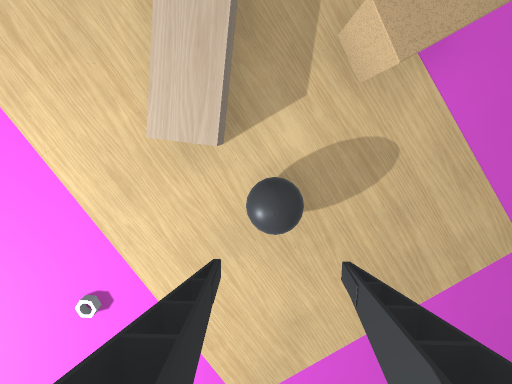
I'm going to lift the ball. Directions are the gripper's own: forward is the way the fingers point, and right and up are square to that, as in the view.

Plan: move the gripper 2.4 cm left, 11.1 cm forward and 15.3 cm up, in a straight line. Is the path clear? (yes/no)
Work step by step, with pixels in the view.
Path of the gripper's tip: [281, 269] to [246, 19]
Height above the table: 13.9 cm to 2.8 cm
After 16.9 cm, a finger hits the block at [207, 31].
Answer: no

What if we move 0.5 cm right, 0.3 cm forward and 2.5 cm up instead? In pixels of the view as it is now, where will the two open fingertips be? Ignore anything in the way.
[230, 218] and [352, 220]

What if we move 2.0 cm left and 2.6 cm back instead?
[166, 294] and [310, 297]

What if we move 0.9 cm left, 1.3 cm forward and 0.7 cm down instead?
[208, 268] and [319, 271]

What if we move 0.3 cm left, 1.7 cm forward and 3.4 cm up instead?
[219, 196] and [331, 197]

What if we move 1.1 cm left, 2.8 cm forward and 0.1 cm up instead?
[209, 244] and [311, 246]

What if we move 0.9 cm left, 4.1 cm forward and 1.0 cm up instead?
[214, 224] and [311, 226]

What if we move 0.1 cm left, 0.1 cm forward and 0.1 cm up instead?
[219, 265] and [339, 268]
